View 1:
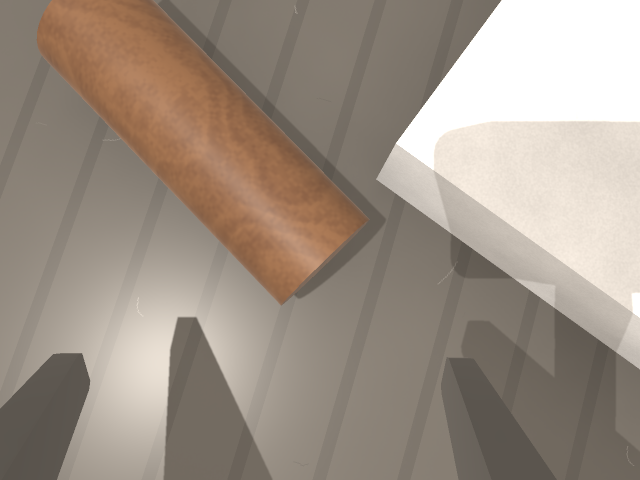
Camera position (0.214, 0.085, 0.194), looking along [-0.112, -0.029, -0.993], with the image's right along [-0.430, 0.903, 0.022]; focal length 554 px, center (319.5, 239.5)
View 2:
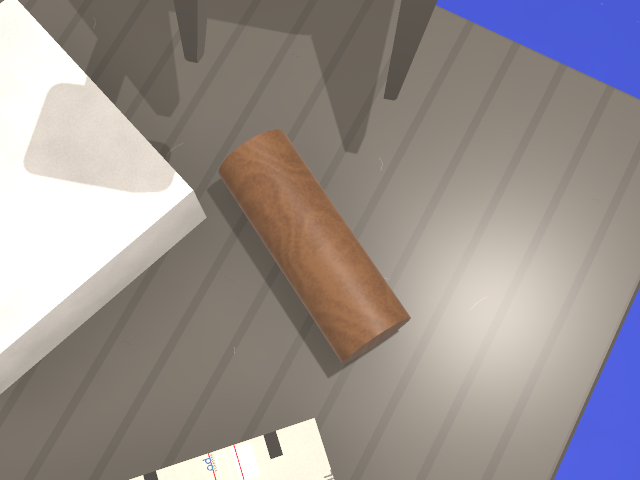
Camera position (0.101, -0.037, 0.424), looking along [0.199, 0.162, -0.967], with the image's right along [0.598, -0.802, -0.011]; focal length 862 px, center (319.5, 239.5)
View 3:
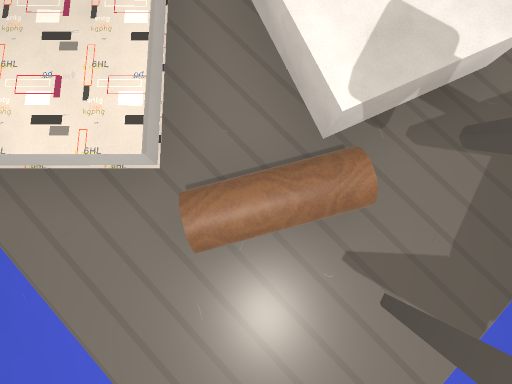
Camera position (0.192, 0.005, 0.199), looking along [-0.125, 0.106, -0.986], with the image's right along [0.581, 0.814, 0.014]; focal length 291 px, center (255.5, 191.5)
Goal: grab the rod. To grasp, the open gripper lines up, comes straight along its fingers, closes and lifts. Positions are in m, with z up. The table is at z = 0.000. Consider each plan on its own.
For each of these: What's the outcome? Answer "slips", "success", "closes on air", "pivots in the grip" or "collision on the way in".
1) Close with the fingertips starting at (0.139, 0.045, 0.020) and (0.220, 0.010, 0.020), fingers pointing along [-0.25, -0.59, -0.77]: success
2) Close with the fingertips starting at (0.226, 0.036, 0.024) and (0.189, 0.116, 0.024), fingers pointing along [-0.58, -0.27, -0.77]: slips
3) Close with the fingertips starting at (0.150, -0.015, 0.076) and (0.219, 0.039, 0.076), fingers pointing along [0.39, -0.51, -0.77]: closes on air
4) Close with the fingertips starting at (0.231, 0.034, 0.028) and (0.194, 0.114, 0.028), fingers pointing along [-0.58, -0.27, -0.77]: slips
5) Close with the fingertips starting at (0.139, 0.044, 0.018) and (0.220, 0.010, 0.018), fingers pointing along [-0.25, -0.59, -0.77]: success
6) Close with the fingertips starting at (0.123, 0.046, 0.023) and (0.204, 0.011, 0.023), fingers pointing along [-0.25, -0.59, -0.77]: success
